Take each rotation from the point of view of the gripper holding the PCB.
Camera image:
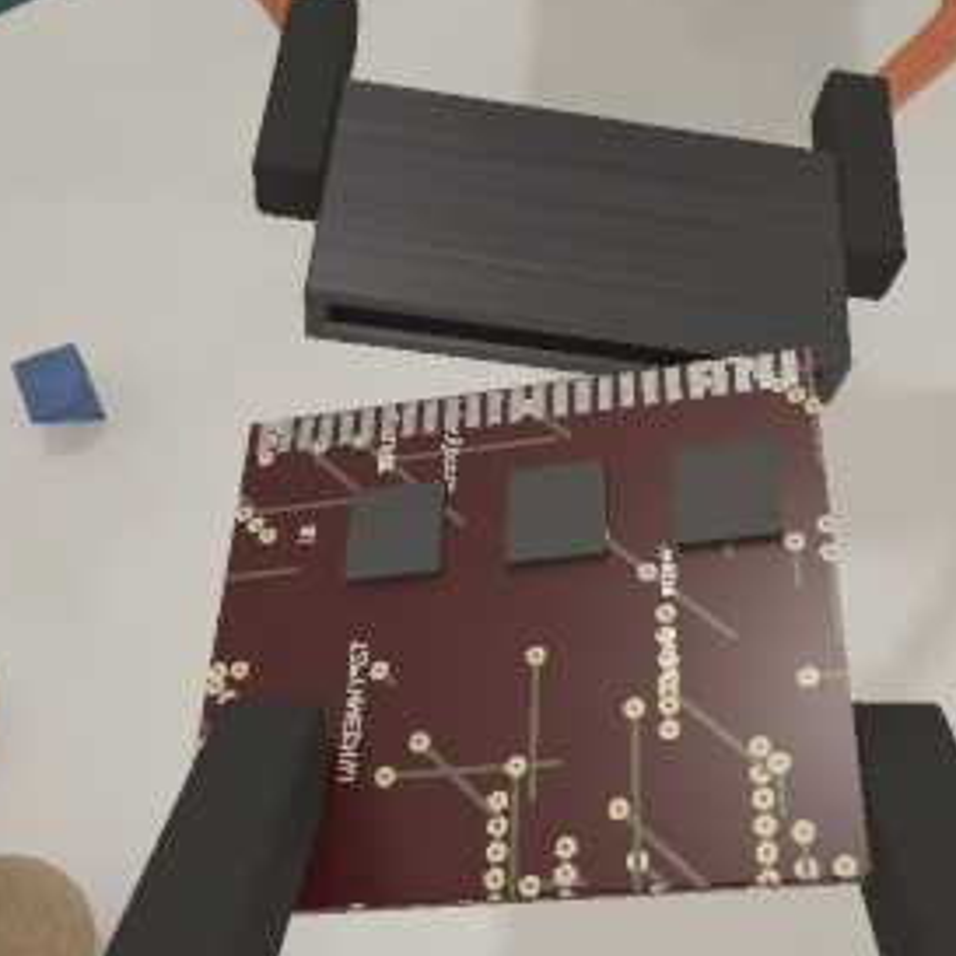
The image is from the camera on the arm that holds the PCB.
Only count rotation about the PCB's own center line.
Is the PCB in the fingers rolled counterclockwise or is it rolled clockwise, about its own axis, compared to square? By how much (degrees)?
13 degrees counterclockwise
